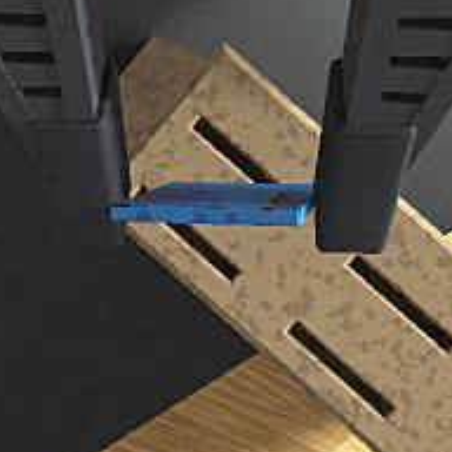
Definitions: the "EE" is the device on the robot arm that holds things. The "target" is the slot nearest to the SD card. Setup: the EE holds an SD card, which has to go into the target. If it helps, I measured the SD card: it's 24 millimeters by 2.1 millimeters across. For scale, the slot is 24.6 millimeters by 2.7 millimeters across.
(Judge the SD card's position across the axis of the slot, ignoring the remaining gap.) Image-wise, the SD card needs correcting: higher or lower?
Higher

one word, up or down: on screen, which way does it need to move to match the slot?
up

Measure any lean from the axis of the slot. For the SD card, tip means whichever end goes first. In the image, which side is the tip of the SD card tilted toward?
Right

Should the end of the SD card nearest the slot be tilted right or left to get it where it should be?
left

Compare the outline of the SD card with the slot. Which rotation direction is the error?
Counterclockwise

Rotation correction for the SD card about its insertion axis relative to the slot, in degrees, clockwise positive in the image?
+40

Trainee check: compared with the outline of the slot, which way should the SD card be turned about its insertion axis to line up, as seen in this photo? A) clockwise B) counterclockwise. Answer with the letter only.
A

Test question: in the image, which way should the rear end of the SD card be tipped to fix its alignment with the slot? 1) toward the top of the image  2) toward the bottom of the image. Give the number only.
1

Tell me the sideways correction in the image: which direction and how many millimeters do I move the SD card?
Left, 0.8 mm
